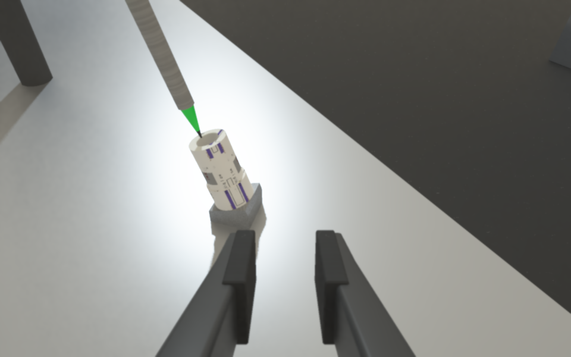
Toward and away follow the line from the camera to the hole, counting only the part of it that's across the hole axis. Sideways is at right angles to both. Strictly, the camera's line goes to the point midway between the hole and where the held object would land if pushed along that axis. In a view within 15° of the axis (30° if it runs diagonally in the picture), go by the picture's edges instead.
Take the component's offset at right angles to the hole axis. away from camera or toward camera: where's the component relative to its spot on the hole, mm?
away from camera, 3 mm

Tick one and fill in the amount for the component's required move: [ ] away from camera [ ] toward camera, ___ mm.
Toward camera, 3 mm

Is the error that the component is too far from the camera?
Yes

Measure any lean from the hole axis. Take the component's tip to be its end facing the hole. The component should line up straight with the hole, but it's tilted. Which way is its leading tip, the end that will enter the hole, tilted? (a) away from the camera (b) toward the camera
a

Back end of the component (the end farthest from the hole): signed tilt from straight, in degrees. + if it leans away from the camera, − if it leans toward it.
-4°

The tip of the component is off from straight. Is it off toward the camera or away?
away

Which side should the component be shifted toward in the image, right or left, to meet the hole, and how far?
Right, 4 mm

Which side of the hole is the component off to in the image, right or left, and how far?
Left, 4 mm

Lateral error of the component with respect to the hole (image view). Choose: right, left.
Left
